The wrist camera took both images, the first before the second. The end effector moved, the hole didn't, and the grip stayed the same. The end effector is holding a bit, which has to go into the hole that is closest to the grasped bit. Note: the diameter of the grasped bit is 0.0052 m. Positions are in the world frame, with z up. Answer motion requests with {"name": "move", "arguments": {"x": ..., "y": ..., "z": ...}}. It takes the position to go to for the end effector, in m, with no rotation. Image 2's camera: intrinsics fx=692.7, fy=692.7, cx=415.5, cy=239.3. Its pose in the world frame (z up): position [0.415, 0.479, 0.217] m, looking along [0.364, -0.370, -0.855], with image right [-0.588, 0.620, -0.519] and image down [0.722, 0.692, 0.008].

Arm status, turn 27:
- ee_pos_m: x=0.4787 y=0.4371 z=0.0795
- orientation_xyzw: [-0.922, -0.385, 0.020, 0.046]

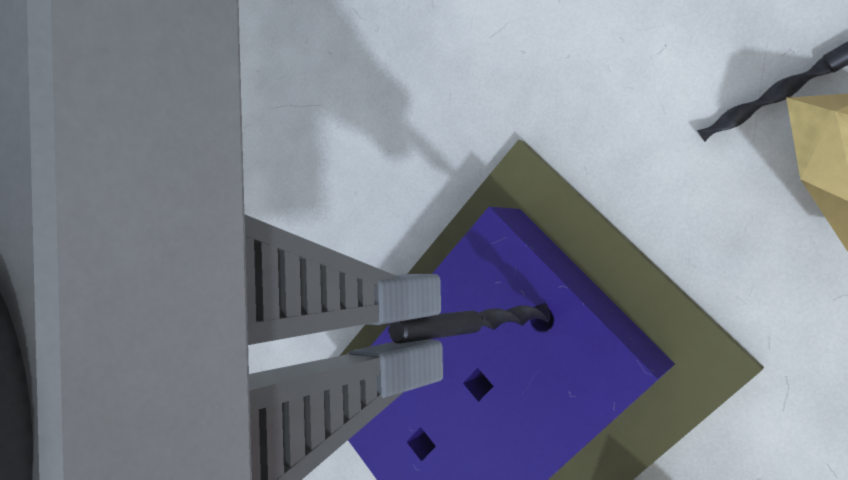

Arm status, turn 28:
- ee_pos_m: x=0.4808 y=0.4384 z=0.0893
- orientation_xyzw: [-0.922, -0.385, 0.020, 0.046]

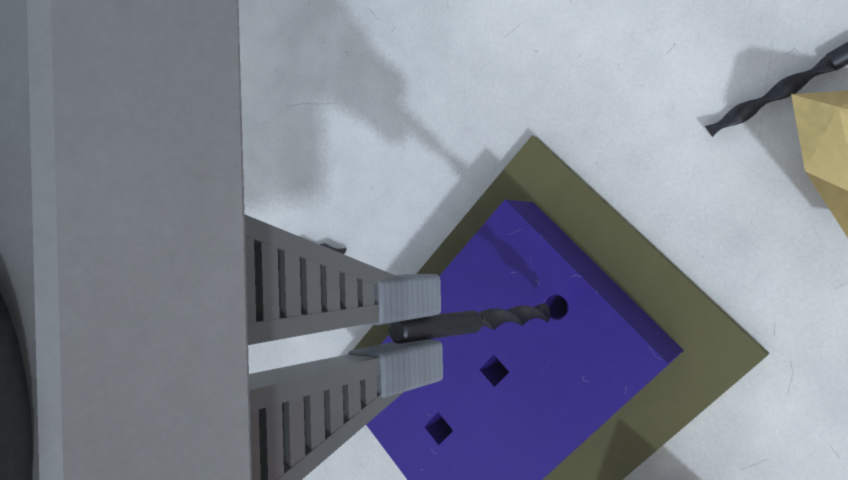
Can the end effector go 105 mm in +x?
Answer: {"name": "move", "arguments": {"x": 0.5858, "y": 0.4384, "z": 0.0893}}
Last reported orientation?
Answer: [-0.922, -0.385, 0.020, 0.046]
